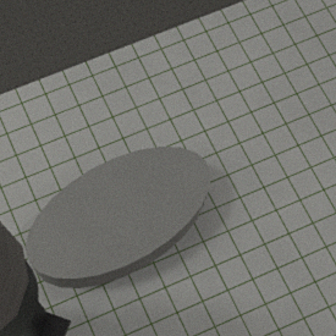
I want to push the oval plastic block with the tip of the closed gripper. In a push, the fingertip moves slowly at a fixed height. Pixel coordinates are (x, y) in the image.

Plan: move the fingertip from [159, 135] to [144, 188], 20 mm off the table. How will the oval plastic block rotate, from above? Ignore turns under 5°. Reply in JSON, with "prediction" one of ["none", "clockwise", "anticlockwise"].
{"prediction": "clockwise"}
